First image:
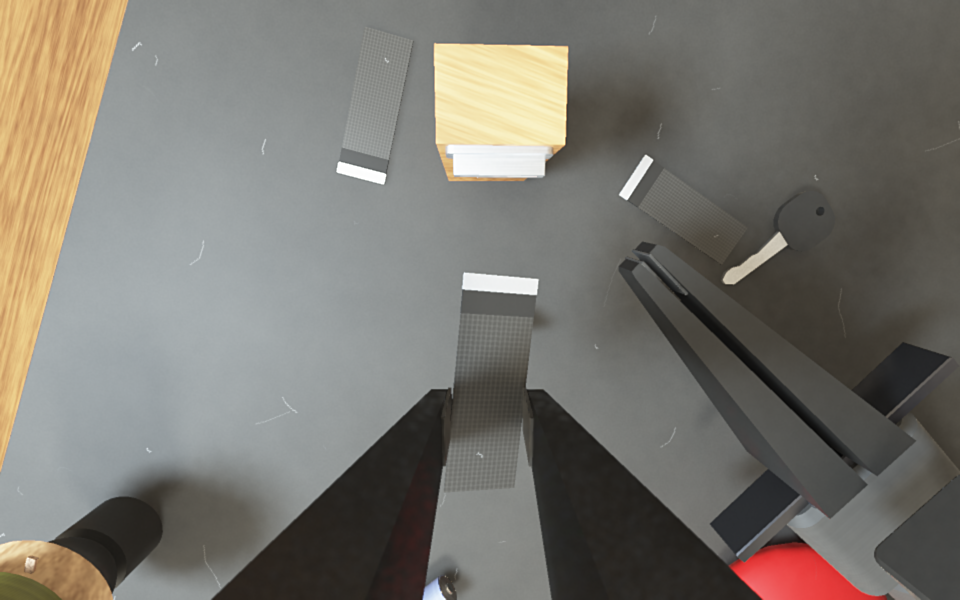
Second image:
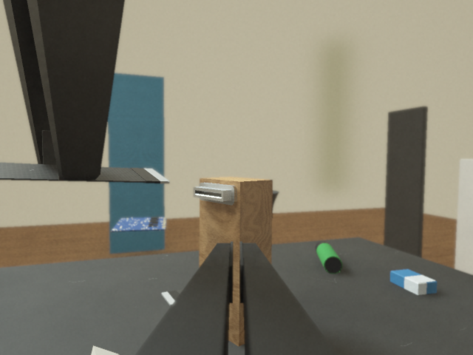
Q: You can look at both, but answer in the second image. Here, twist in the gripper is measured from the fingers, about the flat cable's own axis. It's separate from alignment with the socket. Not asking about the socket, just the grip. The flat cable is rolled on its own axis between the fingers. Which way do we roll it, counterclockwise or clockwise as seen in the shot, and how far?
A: Counterclockwise, 17°

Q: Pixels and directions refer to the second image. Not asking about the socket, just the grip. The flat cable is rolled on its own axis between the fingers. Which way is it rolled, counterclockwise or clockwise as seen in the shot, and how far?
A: Clockwise, 17°

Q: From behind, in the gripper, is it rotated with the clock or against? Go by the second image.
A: with

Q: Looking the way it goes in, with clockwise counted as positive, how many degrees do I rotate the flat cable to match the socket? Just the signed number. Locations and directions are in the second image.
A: -14

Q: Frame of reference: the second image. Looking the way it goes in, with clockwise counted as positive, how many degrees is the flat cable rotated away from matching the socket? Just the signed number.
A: +14

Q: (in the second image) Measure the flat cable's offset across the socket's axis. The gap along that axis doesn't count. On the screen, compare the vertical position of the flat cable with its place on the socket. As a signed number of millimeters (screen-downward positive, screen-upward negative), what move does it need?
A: +9.4 mm

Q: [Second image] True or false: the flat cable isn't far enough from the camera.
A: True

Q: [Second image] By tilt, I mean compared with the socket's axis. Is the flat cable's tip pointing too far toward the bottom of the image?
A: Yes

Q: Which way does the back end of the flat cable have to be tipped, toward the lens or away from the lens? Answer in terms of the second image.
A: Toward the lens

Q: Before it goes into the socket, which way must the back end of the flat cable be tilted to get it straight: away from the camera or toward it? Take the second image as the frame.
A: The back end must be tilted 6° toward the camera.
